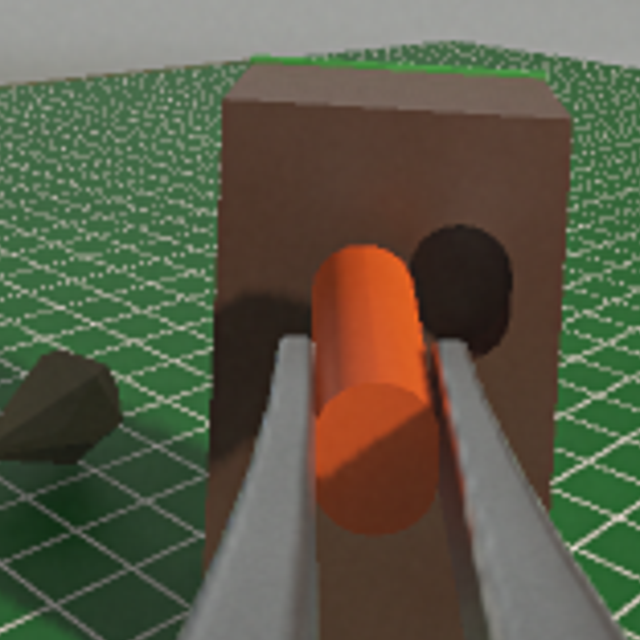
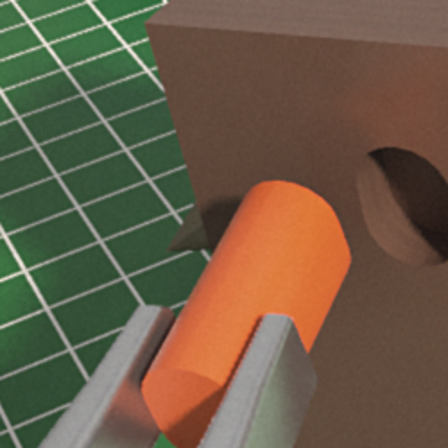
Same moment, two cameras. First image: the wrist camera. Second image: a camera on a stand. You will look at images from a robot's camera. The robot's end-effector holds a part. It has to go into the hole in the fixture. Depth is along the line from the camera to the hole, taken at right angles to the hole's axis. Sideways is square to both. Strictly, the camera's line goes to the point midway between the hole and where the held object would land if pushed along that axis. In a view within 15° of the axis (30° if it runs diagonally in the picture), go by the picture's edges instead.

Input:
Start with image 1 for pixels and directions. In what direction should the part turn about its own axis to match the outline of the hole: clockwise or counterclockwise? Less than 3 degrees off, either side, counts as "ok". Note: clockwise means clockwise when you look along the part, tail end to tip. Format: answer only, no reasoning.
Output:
ok

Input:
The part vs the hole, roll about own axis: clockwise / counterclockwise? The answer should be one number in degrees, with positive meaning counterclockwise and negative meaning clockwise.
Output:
1

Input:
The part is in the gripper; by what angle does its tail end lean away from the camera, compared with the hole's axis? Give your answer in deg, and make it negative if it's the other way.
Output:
9
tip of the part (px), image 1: (361, 309)
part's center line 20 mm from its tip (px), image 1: (369, 388)
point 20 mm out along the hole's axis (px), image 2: (344, 291)
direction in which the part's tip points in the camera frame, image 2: [0.26, -0.70, 0.66]
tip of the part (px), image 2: (297, 232)
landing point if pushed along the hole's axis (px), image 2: (322, 202)
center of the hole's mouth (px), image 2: (407, 208)

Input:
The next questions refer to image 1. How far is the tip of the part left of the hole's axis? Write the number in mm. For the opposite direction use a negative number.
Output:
14

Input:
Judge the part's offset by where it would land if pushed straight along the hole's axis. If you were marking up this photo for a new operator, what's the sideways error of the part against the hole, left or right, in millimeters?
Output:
Left, 14 mm
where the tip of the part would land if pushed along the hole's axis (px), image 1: (363, 292)
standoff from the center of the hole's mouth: 8 mm
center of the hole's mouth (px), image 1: (459, 293)

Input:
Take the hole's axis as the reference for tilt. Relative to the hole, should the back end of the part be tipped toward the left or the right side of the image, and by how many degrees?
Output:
Toward the left side, 4 degrees

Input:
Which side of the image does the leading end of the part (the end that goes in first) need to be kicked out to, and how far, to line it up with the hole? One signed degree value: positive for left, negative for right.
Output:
-4°
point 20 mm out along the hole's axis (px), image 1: (466, 344)
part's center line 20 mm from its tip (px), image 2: (244, 335)
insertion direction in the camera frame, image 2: [0.37, -0.58, 0.73]

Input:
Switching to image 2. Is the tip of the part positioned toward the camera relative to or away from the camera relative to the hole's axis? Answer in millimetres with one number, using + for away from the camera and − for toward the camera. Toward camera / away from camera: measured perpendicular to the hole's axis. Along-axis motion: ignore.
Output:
10

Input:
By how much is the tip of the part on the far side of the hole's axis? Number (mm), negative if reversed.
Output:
10

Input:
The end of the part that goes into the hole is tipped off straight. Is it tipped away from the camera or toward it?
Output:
toward

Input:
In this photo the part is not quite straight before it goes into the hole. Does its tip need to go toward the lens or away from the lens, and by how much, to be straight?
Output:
Away from the lens, 3°
